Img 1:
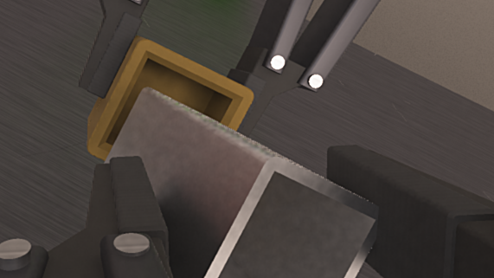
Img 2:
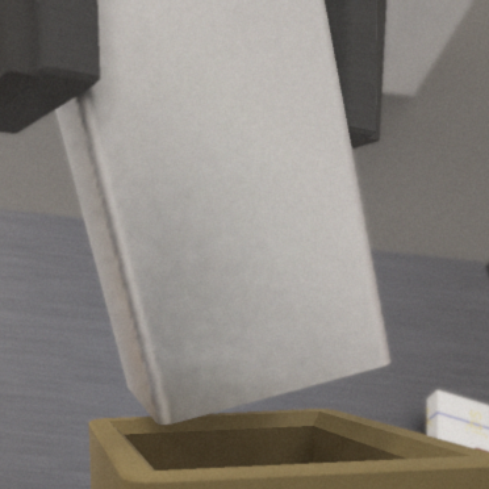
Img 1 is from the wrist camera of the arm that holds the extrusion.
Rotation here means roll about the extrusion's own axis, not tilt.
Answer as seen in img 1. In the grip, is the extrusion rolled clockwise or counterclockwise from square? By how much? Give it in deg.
31° clockwise
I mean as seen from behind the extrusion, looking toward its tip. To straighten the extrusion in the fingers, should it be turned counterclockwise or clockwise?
Counterclockwise
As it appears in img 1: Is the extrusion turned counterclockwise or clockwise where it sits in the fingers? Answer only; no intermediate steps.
Clockwise
